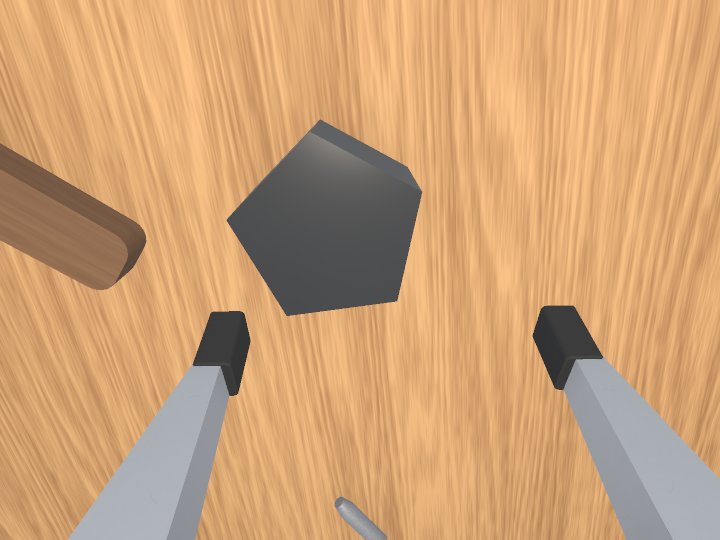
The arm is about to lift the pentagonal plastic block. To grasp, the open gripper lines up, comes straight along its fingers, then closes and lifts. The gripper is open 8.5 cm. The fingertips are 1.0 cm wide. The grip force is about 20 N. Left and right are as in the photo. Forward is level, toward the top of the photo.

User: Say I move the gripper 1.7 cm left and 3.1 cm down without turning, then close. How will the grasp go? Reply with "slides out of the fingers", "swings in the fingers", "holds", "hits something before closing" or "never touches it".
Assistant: holds

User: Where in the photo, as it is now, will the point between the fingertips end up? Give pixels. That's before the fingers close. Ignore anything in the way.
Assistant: (337, 280)

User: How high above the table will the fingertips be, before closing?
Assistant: 2.6 cm

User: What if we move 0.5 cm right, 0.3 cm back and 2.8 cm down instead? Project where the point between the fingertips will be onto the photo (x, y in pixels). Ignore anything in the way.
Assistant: (400, 291)

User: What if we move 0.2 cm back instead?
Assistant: (392, 329)
